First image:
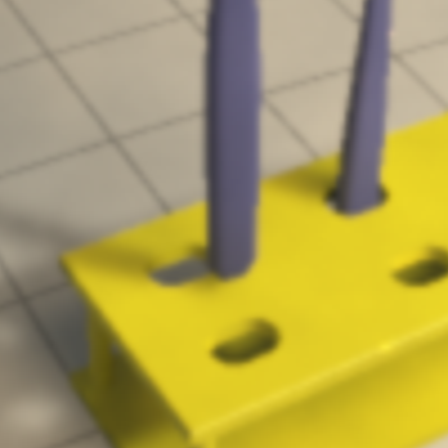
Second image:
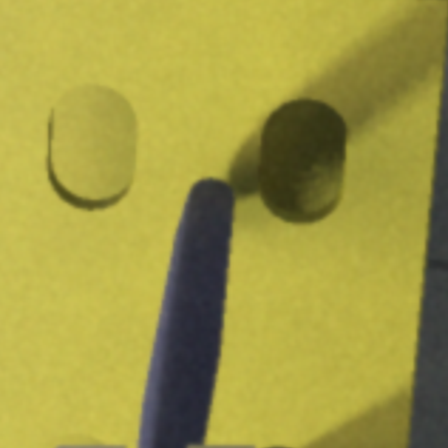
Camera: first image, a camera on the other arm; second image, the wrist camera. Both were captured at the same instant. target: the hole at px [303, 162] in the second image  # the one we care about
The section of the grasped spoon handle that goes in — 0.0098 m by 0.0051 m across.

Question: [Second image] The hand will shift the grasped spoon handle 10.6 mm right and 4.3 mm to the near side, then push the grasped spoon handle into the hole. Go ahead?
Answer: Not yet. Tilt the grasped spoon handle's tail end 2 degrees to the far side, pivoting on its leading end. Turn it 13 degrees counterclockwise, as seen from its tail end. Then make that move, and push it straight in.
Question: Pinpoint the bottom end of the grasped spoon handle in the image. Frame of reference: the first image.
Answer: (231, 274)
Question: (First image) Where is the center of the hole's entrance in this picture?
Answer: (181, 265)
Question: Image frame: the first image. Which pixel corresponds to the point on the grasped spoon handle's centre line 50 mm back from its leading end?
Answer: (232, 64)
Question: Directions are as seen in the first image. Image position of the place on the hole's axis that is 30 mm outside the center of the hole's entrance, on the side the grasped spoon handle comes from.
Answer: (182, 145)
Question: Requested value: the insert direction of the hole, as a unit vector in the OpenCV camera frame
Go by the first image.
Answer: [-0.02, 0.67, 0.74]
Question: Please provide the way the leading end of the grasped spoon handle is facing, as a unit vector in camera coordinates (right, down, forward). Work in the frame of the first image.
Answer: [0.00, 0.65, 0.76]
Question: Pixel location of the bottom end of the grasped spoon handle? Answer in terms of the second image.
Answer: (206, 210)
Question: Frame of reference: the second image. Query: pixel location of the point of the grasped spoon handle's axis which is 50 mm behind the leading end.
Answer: (180, 388)
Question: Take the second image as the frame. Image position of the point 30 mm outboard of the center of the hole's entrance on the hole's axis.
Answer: (311, 257)
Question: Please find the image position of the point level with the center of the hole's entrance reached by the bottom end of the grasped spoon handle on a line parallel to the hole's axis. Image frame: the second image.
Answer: (207, 198)
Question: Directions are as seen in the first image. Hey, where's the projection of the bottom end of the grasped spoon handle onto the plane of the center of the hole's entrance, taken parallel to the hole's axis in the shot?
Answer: (231, 288)
